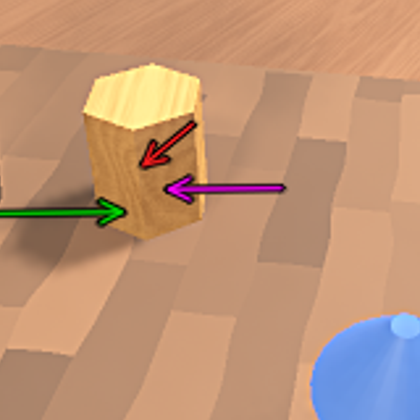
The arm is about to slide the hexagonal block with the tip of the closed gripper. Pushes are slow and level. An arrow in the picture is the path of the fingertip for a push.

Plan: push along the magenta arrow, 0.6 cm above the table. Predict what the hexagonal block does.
It slides along with almost no turn.
